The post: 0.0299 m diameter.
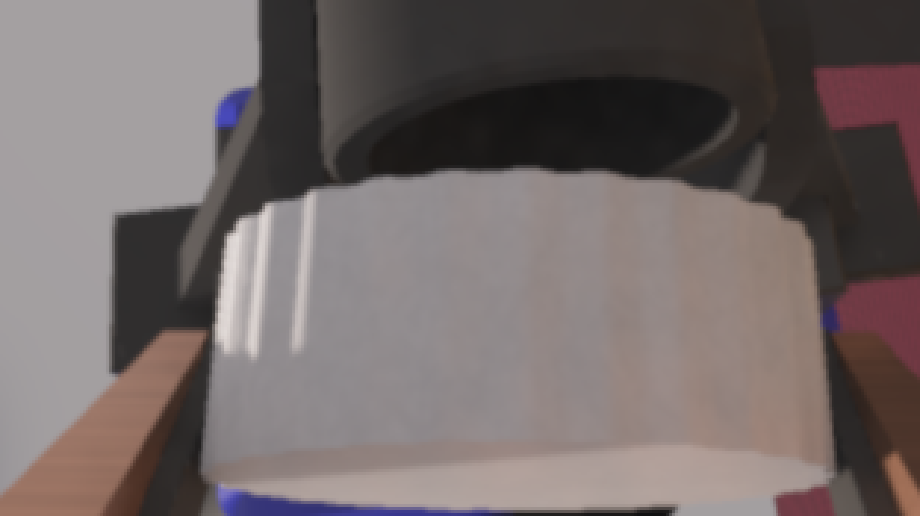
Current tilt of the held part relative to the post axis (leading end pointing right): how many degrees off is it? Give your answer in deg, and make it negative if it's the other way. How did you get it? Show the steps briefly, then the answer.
Leading end at [519, 255]
10 mm back along its center line: [518, 431]
If it were straight, that would be at [539, 430]
The difference has a component of 20.9 px left
At about 17.17 px/mm, that's 20.9 / 17.17 = 1.2 mm
Its back end leans asin(1.2 / 10) = 7° that way, so its leading end points right
Answer: 7

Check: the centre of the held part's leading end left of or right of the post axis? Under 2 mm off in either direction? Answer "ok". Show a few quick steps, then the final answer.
Leading end at [519, 255], post at [553, 146]
Gap along the axis ≈ 7.0 mm
Pushed straight on, it lands at [507, 145]
Its miss has a component of 45.7 px left
Scale that way ≈ 15.29 px/mm
Offset = 45.7 / 15.29 = 3.0 mm
Answer: Left

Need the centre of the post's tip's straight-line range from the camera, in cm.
9.4 cm

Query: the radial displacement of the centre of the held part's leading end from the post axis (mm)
3.3 mm
